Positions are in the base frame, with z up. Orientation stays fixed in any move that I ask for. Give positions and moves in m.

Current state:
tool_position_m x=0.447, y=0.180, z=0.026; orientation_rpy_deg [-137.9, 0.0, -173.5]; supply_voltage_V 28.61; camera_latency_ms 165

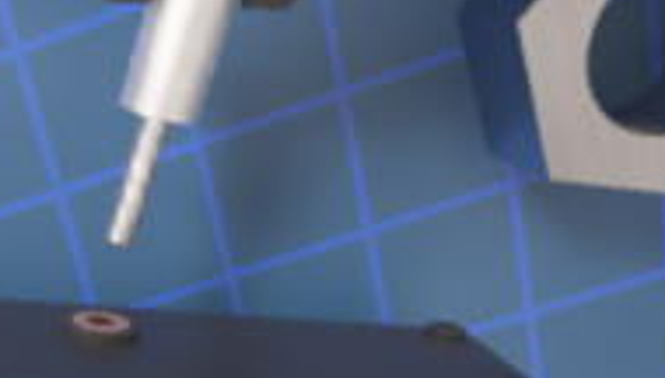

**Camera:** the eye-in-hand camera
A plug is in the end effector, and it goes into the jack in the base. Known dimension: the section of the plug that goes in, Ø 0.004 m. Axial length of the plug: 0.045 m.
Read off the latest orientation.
[-137.9, 0.0, -173.5]
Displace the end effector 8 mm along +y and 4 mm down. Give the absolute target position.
x=0.447, y=0.188, z=0.022
